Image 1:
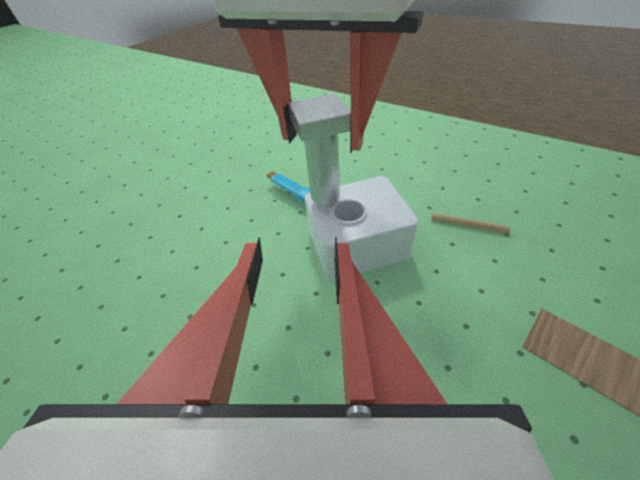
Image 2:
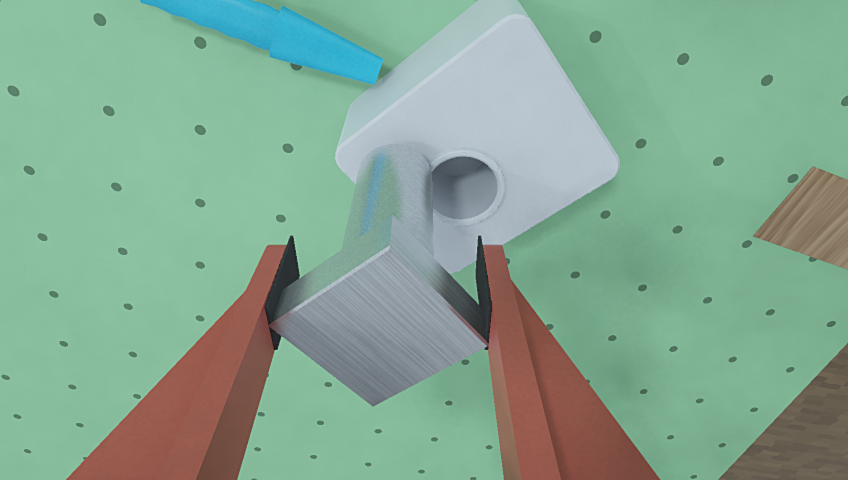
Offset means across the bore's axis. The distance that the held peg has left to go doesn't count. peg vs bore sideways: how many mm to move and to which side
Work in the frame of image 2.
21.2 mm, right
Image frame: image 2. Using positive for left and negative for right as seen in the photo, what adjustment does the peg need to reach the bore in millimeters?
-21.2 mm
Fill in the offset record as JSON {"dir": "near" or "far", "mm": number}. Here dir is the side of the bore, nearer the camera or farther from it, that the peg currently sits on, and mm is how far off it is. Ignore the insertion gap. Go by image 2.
{"dir": "near", "mm": 7.2}
